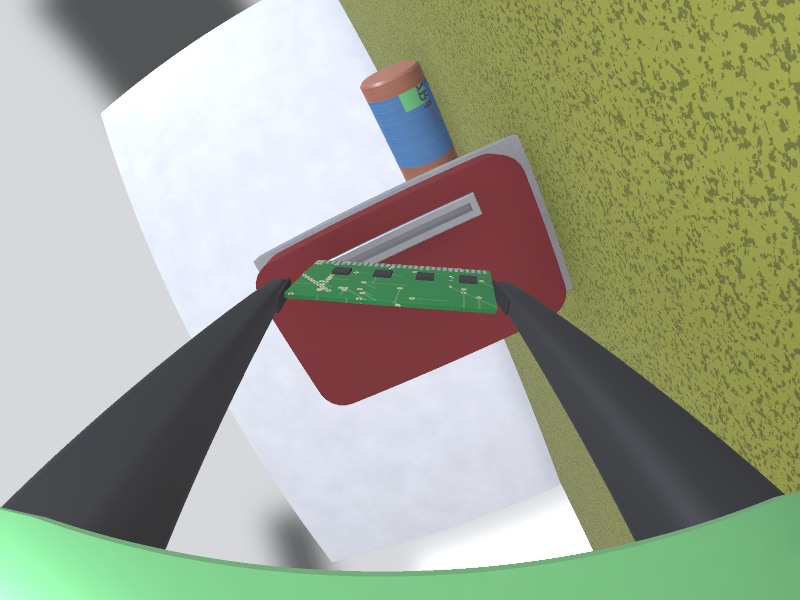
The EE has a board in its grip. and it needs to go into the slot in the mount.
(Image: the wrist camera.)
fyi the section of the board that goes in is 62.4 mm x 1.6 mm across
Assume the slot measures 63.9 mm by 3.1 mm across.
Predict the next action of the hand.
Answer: Swing the board's tail end 10 degrees to the right, pivoting on its leading end. Twist it 27 degrees anticlockwise, as seen from its tail end. Move the board 3.6 mm to the left and 7.2 mm toward the top of the picture. Then push it straight in.
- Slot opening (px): [391, 243]
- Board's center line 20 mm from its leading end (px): [394, 286]
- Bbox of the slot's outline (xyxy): [313, 202, 473, 283]
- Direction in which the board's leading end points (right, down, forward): [0.14, -0.37, 0.92]
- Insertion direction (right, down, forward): [-0.03, -0.36, 0.93]
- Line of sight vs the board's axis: 19 degrees
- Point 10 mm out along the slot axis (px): [392, 250]
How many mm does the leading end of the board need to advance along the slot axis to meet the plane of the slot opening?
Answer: Hard to tell when looking along the axis: probably 2 to 19 mm. A look from the side would settle it.
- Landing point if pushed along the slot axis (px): [401, 262]
